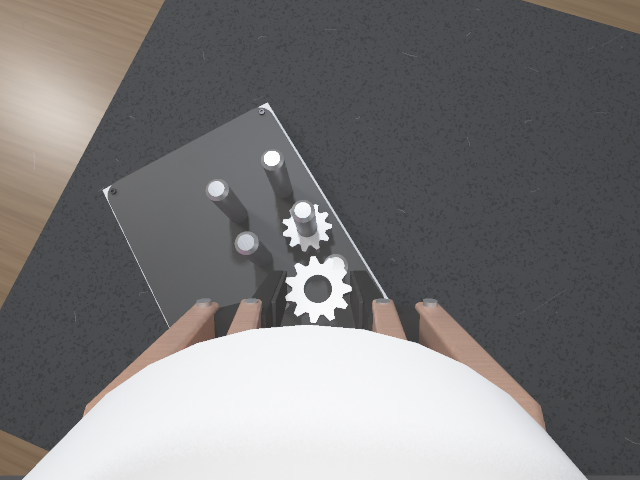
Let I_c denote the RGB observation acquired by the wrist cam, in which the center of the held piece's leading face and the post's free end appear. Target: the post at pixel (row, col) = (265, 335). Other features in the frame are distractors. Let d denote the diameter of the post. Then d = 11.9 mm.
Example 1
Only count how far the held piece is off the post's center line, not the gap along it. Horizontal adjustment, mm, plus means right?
8 mm
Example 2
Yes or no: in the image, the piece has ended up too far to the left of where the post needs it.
Yes
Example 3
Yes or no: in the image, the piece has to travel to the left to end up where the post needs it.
No
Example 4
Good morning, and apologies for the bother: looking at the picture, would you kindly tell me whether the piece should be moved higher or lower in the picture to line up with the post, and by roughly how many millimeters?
Higher, by 13 mm
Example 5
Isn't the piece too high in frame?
No
